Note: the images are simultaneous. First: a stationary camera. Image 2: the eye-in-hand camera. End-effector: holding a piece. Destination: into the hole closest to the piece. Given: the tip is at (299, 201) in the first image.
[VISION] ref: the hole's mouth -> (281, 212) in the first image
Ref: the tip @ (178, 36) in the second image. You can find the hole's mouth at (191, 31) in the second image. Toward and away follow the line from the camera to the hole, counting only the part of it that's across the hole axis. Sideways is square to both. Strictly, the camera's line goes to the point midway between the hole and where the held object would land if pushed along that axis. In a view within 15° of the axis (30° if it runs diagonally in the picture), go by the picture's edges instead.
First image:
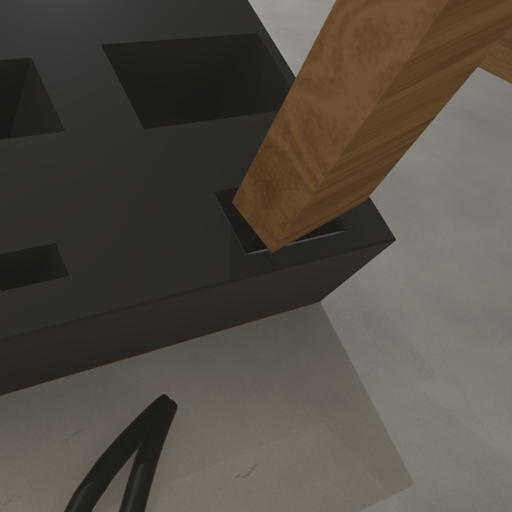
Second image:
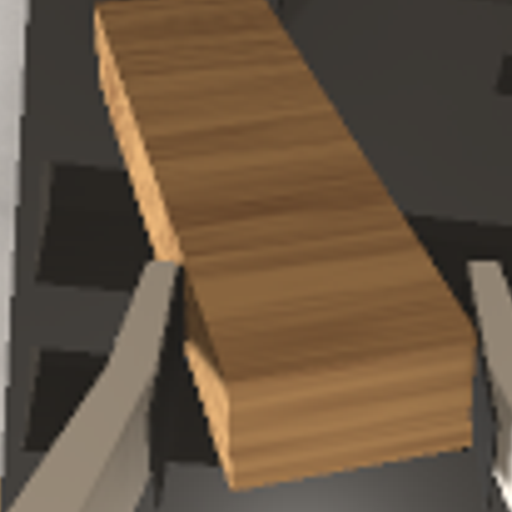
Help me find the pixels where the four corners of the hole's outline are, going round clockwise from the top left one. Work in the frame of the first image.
(217, 194), (311, 176), (342, 228), (247, 251)
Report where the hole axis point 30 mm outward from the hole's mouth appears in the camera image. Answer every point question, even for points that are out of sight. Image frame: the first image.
(342, 145)
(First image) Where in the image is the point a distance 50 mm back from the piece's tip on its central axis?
(384, 76)
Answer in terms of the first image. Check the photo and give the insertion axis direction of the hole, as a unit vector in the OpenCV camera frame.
[-0.29, 0.44, 0.85]
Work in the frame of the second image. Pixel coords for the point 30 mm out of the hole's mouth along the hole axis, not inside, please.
(191, 85)
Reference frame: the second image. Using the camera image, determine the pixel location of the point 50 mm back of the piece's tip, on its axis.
(228, 143)
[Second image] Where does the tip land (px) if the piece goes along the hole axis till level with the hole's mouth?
(178, 27)
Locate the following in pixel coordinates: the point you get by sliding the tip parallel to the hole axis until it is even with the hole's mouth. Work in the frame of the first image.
(289, 211)
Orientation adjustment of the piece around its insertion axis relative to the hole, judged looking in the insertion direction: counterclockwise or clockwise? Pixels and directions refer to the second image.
clockwise
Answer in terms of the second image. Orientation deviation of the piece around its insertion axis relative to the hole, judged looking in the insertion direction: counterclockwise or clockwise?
counterclockwise
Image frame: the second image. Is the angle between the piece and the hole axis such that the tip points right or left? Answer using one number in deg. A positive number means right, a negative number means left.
-11
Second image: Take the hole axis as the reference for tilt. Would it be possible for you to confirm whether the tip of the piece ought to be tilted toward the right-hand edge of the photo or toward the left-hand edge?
It ought to be tilted toward the right-hand edge.
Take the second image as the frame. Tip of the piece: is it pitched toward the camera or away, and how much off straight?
Toward, 2°
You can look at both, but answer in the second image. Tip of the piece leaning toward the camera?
Yes
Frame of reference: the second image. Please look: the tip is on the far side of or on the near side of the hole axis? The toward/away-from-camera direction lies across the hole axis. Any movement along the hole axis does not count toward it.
Near side
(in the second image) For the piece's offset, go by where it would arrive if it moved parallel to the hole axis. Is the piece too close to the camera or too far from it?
Too close
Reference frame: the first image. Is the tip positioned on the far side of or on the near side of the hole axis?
Far side
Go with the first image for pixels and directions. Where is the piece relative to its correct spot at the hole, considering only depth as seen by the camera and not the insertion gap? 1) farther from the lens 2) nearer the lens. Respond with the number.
1
